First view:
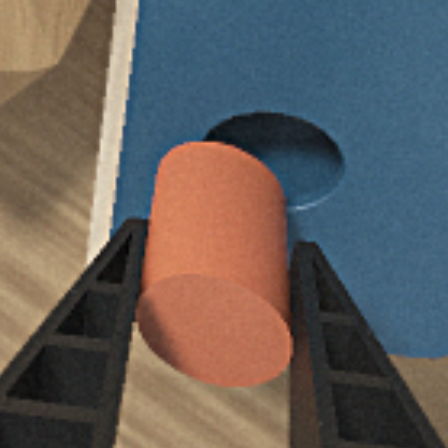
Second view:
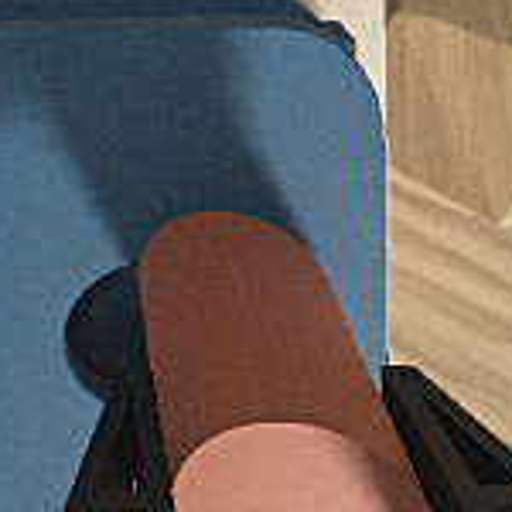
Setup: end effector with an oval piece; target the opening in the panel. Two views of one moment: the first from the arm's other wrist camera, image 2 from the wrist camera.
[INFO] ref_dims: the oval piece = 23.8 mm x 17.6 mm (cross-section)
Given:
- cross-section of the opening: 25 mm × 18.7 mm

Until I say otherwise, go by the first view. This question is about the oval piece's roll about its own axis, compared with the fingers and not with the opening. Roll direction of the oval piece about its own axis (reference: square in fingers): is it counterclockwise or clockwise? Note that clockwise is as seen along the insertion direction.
clockwise
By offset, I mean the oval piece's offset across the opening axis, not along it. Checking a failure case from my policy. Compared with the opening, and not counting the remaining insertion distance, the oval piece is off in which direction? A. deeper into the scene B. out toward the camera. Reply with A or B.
A
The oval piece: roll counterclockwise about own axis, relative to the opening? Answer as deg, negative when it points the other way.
-24
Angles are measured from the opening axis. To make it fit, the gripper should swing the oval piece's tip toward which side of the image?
Right
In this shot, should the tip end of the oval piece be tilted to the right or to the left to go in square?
It should be tilted to the right.
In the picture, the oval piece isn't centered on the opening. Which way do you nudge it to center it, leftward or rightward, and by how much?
Rightward, 8.2 mm
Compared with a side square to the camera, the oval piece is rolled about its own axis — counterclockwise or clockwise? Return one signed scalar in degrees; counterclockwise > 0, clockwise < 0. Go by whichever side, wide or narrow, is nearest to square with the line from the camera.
-30
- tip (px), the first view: (221, 191)
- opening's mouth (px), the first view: (271, 162)
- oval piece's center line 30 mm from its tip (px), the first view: (216, 297)
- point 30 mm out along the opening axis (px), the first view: (267, 263)
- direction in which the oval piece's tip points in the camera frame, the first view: [0.02, -0.41, 0.91]
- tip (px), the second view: (236, 291)
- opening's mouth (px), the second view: (169, 336)
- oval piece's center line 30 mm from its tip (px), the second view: (288, 467)
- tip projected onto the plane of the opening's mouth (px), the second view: (233, 283)
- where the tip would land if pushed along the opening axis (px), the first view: (222, 185)
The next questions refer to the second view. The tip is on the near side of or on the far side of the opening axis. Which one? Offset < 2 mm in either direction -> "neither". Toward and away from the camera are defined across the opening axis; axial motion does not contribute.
near side
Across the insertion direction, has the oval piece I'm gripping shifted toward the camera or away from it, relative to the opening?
It has shifted toward the camera.
